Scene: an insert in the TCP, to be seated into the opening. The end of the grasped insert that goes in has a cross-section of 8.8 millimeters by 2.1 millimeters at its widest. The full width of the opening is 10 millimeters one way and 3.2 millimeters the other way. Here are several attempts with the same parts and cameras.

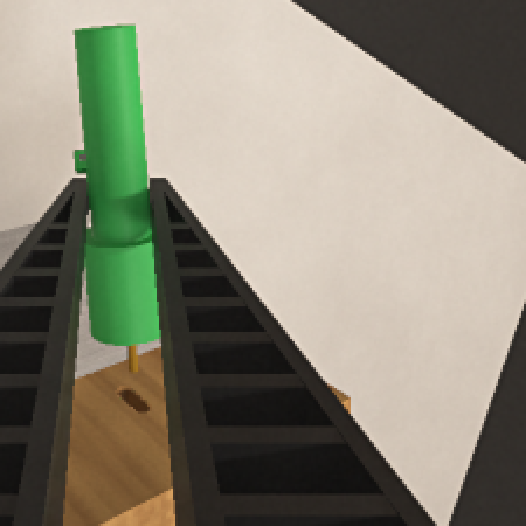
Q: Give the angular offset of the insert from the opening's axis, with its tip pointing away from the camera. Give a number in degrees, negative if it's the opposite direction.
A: -5
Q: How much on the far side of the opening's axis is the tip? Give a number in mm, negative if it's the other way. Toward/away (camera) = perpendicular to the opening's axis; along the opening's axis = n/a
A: 0.0
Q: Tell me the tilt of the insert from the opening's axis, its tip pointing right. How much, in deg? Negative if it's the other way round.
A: 4
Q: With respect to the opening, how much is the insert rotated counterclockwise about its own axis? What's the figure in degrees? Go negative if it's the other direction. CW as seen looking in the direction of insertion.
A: -31
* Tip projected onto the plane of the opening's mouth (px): (133,399)

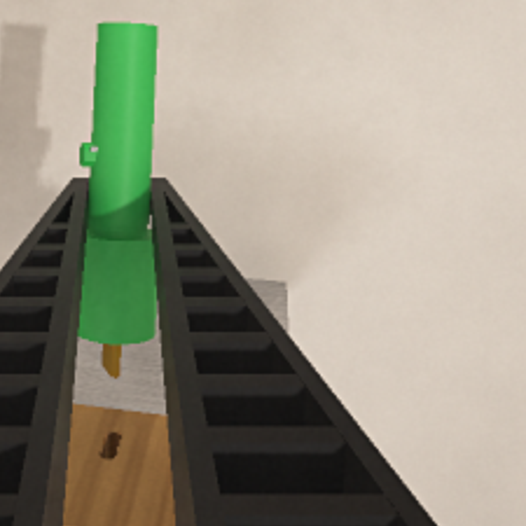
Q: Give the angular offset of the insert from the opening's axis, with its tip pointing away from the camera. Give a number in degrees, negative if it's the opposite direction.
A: -9
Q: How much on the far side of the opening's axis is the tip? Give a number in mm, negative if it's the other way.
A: -5.9
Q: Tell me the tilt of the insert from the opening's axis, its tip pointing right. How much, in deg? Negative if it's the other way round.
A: -2
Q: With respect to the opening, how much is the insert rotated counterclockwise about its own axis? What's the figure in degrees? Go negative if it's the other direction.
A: 27
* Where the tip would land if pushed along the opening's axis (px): (109,461)

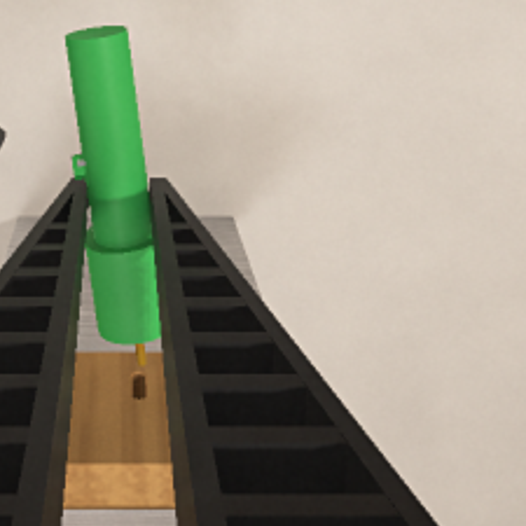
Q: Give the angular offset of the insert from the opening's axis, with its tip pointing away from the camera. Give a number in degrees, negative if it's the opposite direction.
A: 0
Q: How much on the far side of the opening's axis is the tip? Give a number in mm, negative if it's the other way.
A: -10.8
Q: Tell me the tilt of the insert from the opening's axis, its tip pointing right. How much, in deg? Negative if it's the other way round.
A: 8
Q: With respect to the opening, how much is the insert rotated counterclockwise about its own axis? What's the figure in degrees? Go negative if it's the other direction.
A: 3
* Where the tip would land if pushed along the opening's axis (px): (140,414)

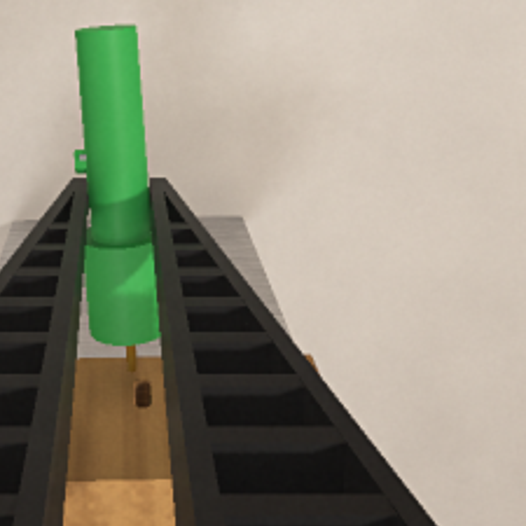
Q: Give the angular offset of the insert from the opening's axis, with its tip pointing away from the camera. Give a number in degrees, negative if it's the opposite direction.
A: -4
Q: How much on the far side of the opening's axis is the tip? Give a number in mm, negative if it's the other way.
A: 4.0
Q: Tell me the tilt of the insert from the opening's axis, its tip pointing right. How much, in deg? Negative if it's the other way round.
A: 3
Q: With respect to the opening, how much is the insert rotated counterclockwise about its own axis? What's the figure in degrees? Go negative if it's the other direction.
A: 0
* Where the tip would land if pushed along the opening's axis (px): (132,381)

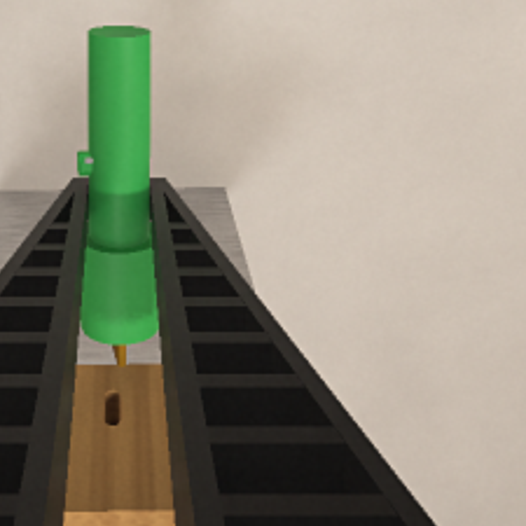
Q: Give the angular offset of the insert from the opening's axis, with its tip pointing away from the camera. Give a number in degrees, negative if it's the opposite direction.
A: -5
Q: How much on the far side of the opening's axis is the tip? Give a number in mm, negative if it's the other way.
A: 8.0
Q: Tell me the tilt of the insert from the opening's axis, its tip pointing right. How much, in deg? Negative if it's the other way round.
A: -1
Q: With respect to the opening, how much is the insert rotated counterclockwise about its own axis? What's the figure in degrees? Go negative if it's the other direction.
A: 10
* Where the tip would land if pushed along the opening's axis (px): (119,381)

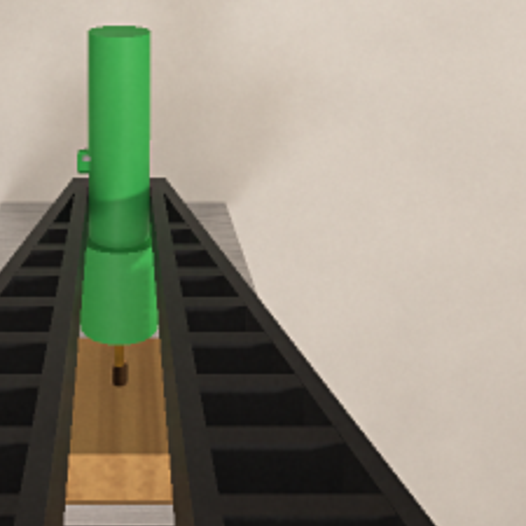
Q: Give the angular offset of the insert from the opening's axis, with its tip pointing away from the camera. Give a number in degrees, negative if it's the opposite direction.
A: 0
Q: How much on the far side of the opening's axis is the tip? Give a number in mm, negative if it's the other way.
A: 0.0
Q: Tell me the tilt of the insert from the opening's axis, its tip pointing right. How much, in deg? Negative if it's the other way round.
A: 0
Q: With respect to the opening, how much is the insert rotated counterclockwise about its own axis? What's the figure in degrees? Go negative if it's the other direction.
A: 0
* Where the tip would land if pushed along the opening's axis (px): (119,372)

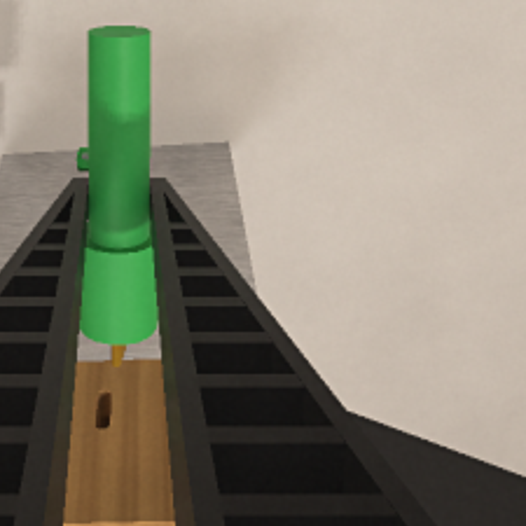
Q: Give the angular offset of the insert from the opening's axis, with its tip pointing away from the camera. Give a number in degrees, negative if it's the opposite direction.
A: -14
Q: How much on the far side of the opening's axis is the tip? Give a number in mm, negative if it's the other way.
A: 2.0
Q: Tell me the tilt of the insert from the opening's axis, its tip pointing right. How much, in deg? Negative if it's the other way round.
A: -6
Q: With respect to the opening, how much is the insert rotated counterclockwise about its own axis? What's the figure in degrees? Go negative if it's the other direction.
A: -9
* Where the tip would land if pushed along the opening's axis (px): (123,398)
